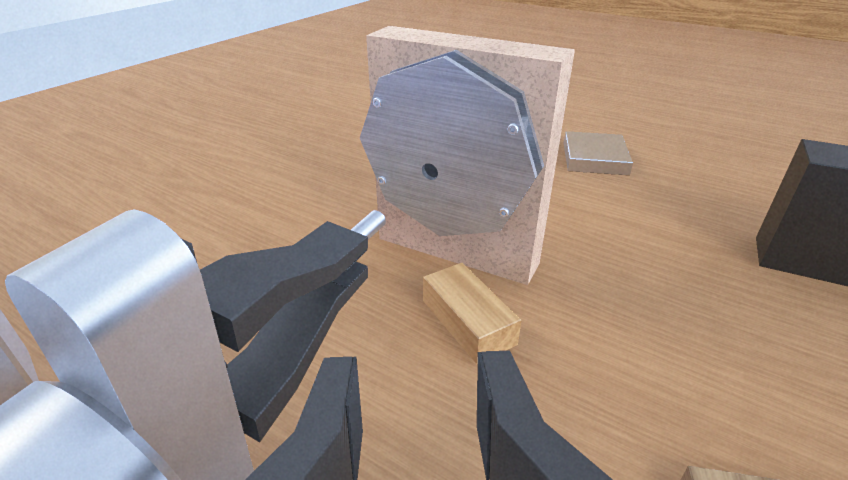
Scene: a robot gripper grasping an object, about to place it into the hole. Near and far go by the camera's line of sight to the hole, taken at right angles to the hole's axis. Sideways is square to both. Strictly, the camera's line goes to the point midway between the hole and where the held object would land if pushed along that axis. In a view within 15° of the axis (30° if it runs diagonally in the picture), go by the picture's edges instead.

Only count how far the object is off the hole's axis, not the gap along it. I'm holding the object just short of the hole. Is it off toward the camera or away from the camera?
It's off toward the camera.
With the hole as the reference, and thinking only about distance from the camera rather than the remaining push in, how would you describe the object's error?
Closer to the camera than the target
